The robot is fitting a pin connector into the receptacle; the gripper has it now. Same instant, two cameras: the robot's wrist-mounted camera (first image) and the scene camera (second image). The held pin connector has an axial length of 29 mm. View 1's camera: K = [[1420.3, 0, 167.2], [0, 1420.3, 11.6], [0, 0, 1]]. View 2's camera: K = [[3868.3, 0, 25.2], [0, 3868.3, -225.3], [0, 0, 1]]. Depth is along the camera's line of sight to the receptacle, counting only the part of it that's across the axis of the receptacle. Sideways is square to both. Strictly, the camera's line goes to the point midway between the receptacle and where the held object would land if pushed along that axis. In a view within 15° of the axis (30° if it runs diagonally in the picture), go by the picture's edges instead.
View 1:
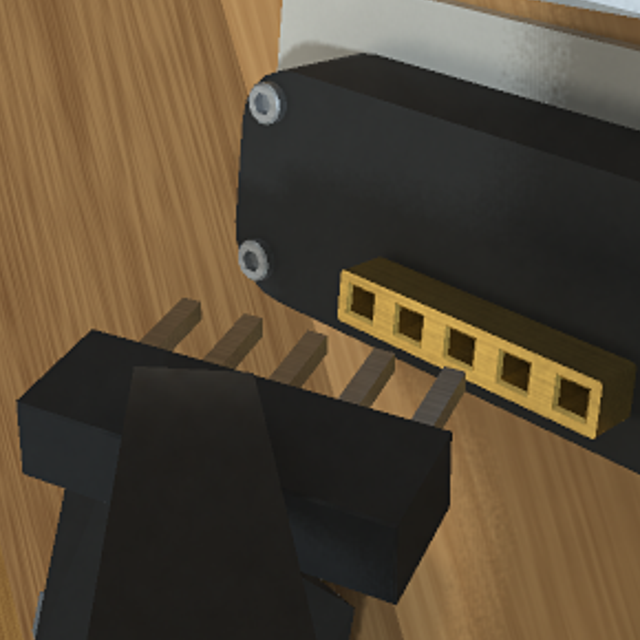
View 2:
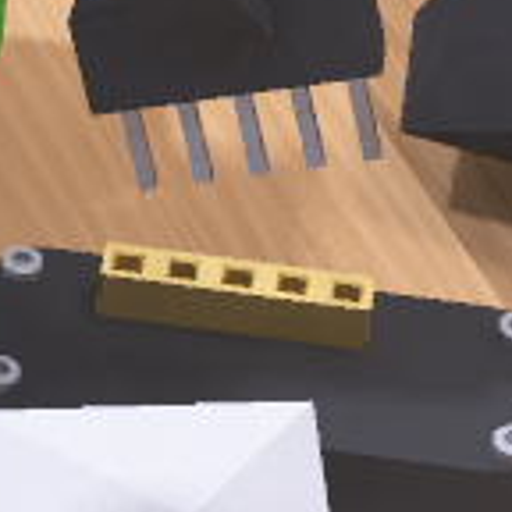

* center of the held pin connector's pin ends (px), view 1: (317, 341)
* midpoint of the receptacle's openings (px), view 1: (459, 348)
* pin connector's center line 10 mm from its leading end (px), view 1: (279, 389)
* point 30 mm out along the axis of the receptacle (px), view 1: (298, 423)
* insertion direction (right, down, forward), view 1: [0.73, -0.12, 0.67]
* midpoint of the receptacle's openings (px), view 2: (237, 275)
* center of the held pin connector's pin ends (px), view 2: (260, 171)
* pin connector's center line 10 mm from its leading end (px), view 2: (245, 108)
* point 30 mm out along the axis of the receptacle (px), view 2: (256, 112)
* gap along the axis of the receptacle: 26 mm
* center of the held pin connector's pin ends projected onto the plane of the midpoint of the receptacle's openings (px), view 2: (243, 313)
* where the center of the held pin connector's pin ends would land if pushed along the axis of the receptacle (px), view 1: (455, 284)
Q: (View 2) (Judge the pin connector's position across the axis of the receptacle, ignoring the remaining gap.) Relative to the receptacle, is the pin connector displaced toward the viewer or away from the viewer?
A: Toward the viewer
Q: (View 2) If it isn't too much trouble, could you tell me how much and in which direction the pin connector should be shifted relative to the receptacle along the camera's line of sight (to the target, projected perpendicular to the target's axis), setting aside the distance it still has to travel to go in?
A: 8 mm away from the camera
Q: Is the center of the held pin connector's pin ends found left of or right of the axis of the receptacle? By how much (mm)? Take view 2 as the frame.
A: 1 mm right
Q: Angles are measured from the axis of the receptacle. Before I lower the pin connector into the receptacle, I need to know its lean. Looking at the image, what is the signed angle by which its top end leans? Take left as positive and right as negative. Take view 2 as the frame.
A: 18°
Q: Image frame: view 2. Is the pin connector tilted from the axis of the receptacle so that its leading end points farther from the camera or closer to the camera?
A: closer
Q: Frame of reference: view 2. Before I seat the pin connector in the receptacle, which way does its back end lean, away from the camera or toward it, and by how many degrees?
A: Away from the camera, by 9 degrees.
